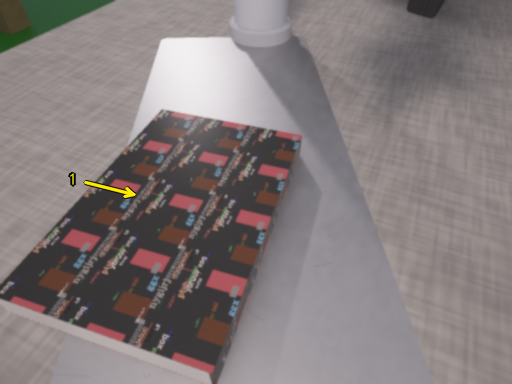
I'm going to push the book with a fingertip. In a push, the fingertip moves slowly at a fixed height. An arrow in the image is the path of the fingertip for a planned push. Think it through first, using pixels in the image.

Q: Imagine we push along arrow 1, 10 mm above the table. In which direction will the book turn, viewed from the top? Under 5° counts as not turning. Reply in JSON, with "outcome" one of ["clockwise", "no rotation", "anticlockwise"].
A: Center of mass: [181, 208]
Path: [85, 182] to [133, 194]
Looking along the push, its line passes 3 mm left of the center of mass.
That leaves almost no lever to turn it.
Answer: {"outcome": "no rotation"}
